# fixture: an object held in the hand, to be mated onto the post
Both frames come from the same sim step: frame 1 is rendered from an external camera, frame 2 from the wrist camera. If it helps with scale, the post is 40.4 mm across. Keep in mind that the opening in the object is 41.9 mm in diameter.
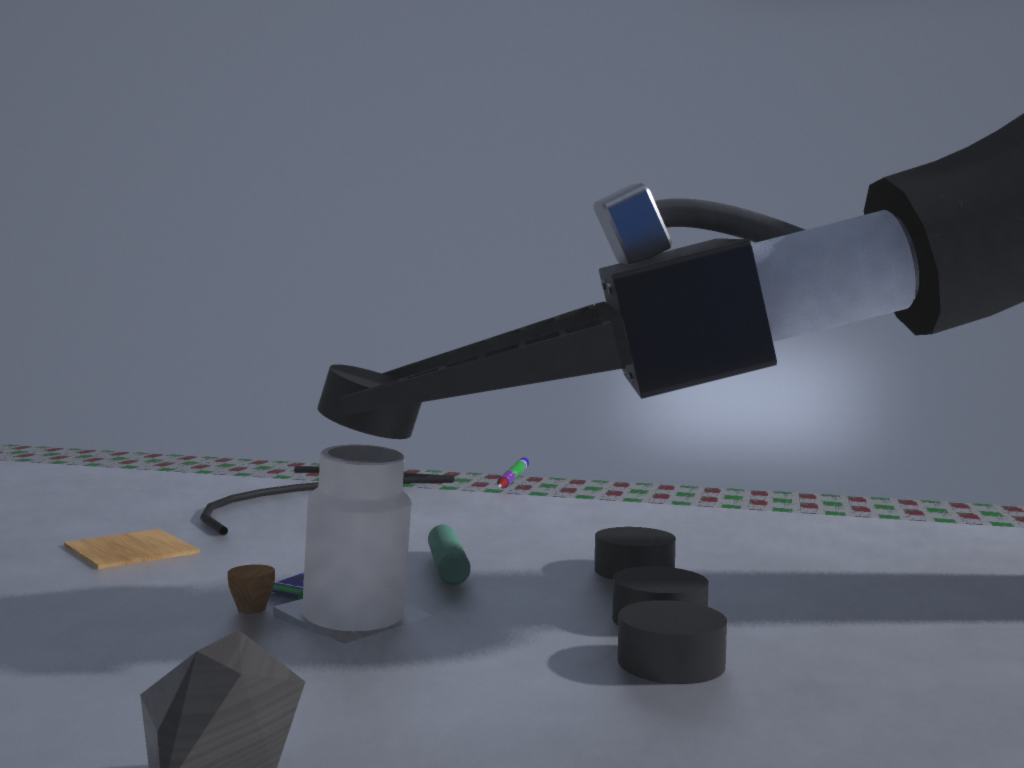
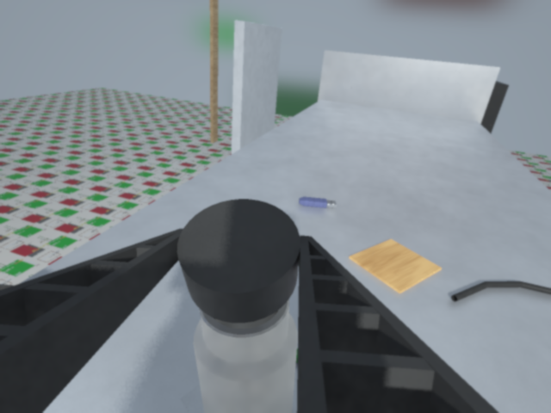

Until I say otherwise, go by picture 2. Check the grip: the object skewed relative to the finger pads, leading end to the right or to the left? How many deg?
0°
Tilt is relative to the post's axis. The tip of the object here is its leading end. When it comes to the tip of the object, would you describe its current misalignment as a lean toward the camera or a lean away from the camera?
Away
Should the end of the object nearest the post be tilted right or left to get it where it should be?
left
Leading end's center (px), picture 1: (364, 421)
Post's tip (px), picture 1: (362, 453)
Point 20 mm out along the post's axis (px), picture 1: (365, 412)
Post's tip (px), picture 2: (244, 298)
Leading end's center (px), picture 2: (242, 272)
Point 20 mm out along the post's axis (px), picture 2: (243, 264)
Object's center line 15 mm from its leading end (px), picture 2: (240, 249)
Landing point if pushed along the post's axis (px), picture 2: (244, 298)
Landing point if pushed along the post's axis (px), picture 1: (362, 453)
